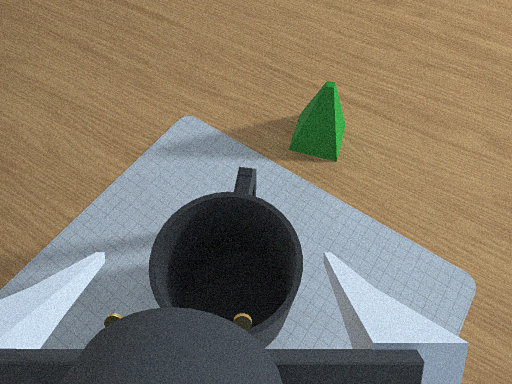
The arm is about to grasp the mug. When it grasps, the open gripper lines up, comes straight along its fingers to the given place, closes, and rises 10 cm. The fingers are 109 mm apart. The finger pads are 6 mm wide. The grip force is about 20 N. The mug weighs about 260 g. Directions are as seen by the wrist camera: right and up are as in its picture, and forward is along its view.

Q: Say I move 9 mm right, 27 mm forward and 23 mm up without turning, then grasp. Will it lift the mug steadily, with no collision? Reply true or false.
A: false
